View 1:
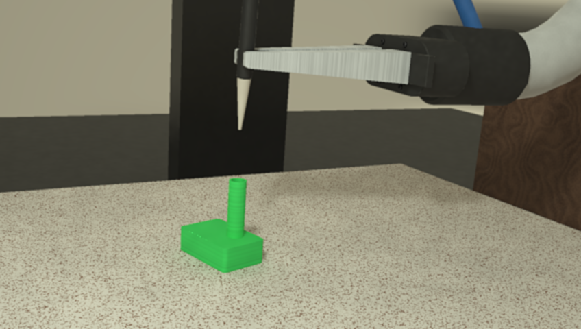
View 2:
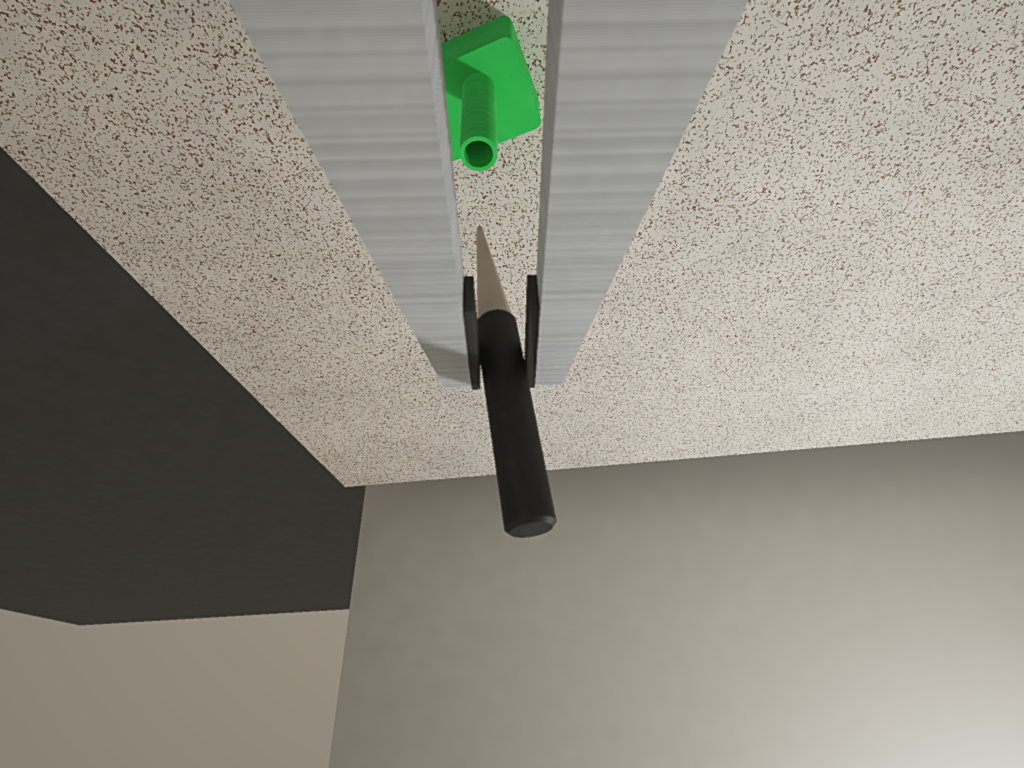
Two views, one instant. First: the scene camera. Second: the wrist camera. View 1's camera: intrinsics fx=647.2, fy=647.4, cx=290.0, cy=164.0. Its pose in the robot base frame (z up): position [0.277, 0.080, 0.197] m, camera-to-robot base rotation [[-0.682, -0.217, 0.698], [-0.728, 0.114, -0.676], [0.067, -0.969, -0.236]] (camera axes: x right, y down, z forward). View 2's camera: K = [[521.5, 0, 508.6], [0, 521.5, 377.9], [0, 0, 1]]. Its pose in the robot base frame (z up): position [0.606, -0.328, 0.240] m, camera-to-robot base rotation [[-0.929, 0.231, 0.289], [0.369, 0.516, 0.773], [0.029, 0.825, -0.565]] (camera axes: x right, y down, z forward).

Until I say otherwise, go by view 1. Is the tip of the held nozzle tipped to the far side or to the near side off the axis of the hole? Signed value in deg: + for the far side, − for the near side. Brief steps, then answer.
If it were straight, the held nozzle would be seen about 79° from end-on
It's seen about 73° from end-on
Its tail end leans 79 - 73 = 6° to the near side, so its tip points to the far side
Answer: 6
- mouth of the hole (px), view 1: [237, 180]
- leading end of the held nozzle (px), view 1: [239, 129]
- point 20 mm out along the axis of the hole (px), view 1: [239, 154]
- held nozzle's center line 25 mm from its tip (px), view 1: [242, 97]
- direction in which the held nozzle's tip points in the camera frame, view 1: [-0.11, 0.93, 0.34]
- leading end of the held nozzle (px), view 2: [479, 228]
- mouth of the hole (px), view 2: [478, 154]
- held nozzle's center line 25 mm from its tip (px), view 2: [489, 284]
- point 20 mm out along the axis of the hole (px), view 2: [478, 188]
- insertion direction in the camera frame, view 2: [-0.03, -0.82, 0.56]
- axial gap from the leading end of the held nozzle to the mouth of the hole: 40.2 mm
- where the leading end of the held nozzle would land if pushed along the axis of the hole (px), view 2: [479, 155]
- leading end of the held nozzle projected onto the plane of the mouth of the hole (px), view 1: [237, 180]
